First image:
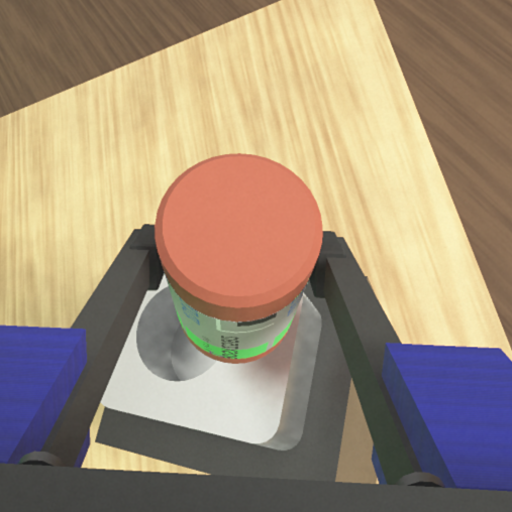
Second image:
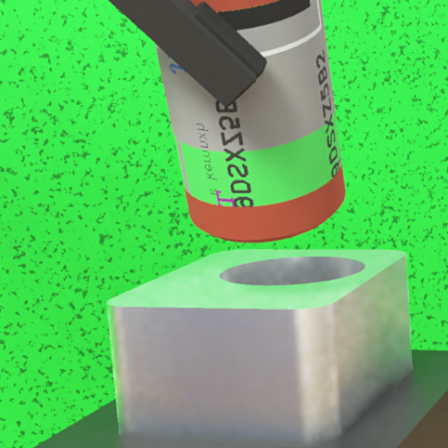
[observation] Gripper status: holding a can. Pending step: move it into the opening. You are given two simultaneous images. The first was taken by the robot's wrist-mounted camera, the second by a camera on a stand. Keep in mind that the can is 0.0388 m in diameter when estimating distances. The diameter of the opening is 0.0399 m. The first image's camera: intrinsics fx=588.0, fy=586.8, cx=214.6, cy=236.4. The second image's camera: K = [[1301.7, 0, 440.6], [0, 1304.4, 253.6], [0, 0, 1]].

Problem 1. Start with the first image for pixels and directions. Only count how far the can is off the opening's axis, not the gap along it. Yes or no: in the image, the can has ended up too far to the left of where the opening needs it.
No
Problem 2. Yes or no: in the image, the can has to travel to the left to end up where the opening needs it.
Yes
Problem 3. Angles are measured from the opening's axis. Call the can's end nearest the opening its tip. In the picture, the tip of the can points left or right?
left
